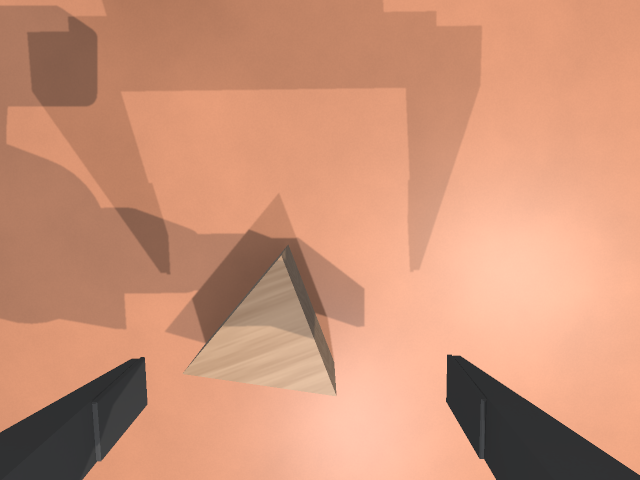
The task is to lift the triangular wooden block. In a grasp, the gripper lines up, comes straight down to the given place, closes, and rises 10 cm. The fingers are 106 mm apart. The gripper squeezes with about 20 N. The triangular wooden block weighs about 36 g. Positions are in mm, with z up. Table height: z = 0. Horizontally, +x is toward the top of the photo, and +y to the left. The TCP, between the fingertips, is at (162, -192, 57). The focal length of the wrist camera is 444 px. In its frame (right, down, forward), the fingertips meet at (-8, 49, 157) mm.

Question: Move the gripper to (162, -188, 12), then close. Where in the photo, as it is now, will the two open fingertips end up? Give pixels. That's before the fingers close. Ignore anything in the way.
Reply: (176, 338) and (410, 336)

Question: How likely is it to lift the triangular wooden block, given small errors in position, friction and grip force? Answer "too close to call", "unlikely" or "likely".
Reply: too close to call
